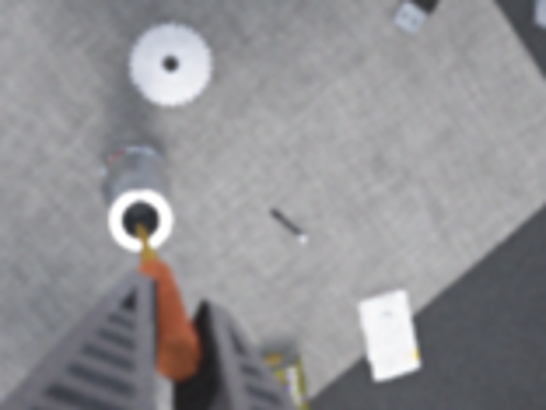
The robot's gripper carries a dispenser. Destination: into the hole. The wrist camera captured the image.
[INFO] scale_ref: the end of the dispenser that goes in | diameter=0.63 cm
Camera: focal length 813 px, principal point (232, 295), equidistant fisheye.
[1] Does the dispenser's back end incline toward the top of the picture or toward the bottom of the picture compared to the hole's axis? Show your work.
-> Tip at (140, 225)
50 mm back along its center line: (153, 275)
If it were straight, that would be at (145, 263)
The difference has a component of 13.0 px toward the bottom of the picture
At about 3.94 px/mm, that's 13.0 / 3.94 = 3.3 mm
Its back end leans asin(3.3 / 50) = 4° that way, so its tip points toward the top of the picture
Answer: Down

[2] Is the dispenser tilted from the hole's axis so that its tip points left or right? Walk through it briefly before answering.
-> Tip at (140, 225)
50 mm back along its center line: (153, 275)
If it were straight, that would be at (145, 263)
The difference has a component of 8.2 px right
At about 4.04 px/mm, that's 8.2 / 4.04 = 2.0 mm
Its back end leans asin(2.0 / 50) = 2° that way, so its tip points left
Answer: Left
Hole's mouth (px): (140, 220)
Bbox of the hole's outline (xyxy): [118, 198, 163, 242]
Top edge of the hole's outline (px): (140, 198)
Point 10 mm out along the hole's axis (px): (141, 226)
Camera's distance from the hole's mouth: 25.6 cm
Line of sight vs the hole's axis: 10°
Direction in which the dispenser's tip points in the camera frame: [-0.17, -0.33, 0.93]

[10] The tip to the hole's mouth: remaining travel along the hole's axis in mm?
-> Can't tell exactly when looking along the axis: probably 0 to 17 mm. A look from the side would help.
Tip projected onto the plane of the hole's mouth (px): (139, 221)
